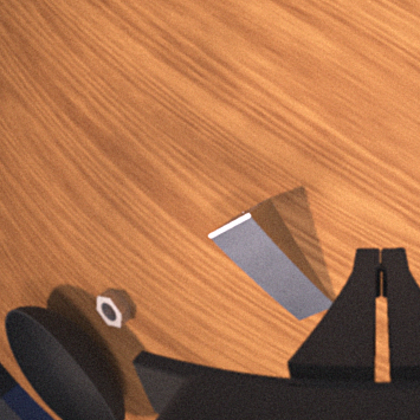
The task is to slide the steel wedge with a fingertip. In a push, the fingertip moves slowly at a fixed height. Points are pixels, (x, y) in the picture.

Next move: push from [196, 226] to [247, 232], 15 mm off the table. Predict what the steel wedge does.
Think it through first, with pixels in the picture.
In the picture, it goes mostly right.
The center of mass is at [269, 254].
The push's line passes above the center of mass.
Pushing right, above the center of mass, turns it clockwise.
Answer: It slides, and turns clockwise by about 20° (seen from above).
